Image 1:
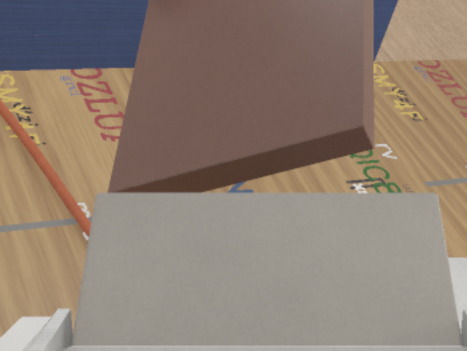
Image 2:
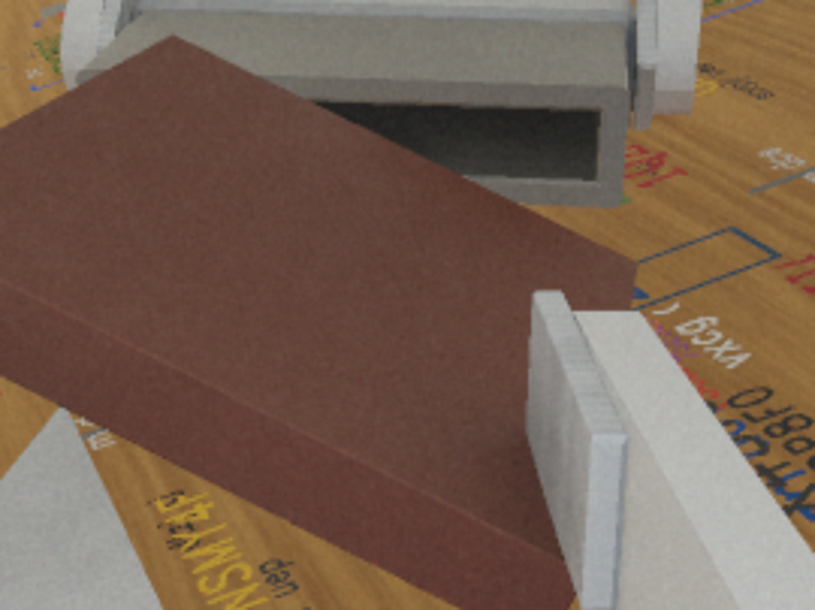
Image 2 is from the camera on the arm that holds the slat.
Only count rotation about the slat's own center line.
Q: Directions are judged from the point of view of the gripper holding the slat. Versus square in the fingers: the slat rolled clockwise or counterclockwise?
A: Clockwise
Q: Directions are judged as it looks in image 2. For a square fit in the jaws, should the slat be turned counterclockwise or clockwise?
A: Counterclockwise
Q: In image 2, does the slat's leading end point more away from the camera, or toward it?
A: Away
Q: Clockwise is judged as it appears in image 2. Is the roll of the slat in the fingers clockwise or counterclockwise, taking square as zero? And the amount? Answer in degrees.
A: Clockwise, 24.1°
